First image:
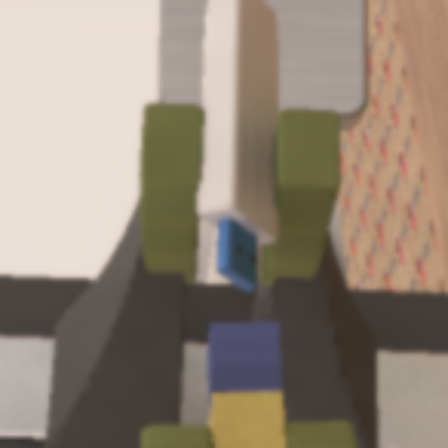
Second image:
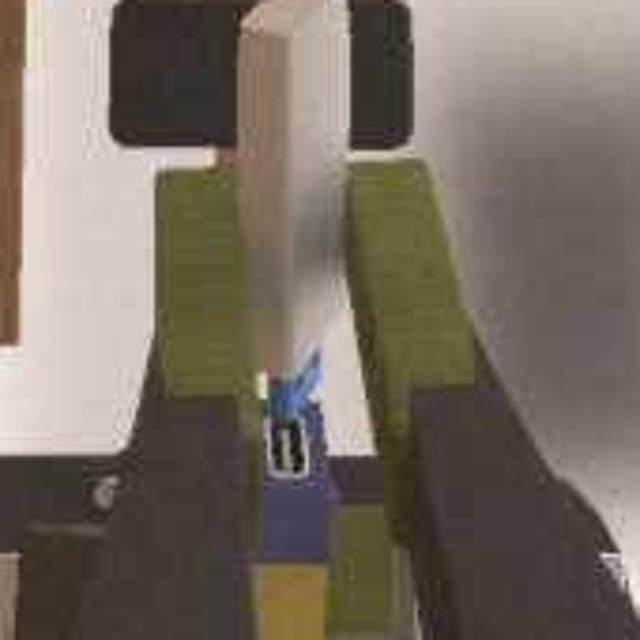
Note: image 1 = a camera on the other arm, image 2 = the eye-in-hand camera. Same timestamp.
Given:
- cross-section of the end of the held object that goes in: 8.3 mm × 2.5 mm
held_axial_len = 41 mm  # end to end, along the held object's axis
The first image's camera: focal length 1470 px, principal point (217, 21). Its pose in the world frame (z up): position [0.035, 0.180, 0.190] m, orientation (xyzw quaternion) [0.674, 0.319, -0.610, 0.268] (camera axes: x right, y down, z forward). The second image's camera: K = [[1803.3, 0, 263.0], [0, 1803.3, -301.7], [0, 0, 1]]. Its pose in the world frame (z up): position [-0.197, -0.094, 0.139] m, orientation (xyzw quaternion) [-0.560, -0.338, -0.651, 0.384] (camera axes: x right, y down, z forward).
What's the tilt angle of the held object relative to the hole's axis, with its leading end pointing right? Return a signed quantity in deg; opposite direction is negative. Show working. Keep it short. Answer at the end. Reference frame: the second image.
Leading end at (295, 397)
30 mm back along its center line: (294, 116)
If it were straight, that would be at (315, 109)
The difference has a component of 20.0 px left
At about 11.25 px/mm, that's 20.0 / 11.25 = 1.8 mm
Its back end leans asin(1.8 / 30) = 3° that way, so its leading end points right
So: 3
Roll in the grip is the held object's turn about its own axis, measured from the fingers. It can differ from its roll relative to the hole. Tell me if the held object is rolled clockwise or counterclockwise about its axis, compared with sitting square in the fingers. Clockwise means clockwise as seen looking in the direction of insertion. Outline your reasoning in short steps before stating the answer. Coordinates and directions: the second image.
Across its leading end, its midline runs from (283, 393) to (307, 401)
Square in the fingers, that would run from (282, 398) to (308, 396)
So it's rolled about 30° clockwise
So: clockwise
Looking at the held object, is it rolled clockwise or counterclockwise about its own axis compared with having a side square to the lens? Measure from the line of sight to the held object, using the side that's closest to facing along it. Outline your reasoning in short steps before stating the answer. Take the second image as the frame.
Across its leading end, its midline runs from (283, 393) to (307, 401)
Square to the camera, that would run from (282, 397) to (309, 397)
So it's rolled about 26° clockwise
So: clockwise
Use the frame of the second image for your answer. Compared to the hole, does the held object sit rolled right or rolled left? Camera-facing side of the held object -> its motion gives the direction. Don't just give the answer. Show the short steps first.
Across its leading end, its midline runs from (283, 393) to (307, 401)
Matched to the hole, that would run from (282, 398) to (308, 396)
So it's rolled about 30° left
So: left
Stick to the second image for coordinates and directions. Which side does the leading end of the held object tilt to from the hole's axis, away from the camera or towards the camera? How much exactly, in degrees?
away, 3 degrees
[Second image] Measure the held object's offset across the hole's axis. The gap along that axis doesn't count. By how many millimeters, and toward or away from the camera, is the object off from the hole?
4.5 mm toward the camera.
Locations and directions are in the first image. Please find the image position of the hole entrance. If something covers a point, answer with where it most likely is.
(241, 339)
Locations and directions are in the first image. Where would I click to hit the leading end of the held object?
(237, 280)
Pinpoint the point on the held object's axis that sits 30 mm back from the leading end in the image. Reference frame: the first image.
(242, 71)
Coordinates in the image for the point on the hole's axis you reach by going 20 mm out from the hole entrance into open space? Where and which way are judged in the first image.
(235, 184)
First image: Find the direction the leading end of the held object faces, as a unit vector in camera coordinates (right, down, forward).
[-0.03, 0.86, -0.51]
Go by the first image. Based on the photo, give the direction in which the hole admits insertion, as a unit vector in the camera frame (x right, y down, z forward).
[0.03, 0.88, -0.47]
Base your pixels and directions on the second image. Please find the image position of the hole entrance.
(287, 445)
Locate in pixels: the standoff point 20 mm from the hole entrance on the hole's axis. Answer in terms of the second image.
(299, 265)
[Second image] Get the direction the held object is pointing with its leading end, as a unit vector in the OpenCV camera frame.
[0.01, 0.95, 0.31]
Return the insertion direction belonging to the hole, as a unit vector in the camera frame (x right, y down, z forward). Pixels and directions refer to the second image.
[-0.05, 0.96, 0.27]
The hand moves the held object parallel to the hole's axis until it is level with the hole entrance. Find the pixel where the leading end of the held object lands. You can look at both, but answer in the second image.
(290, 477)
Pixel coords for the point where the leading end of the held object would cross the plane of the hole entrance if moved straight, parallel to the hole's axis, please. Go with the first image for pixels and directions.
(239, 349)
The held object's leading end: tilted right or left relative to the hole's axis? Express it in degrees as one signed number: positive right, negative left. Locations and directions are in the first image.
-4
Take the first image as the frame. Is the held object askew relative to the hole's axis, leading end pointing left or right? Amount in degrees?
left, 4 degrees
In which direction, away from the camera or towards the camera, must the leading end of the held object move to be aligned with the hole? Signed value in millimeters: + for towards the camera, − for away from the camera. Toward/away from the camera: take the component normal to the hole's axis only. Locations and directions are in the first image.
4.6
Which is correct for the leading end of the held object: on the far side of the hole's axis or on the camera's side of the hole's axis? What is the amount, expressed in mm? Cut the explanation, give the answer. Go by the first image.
far side, 4.6 mm
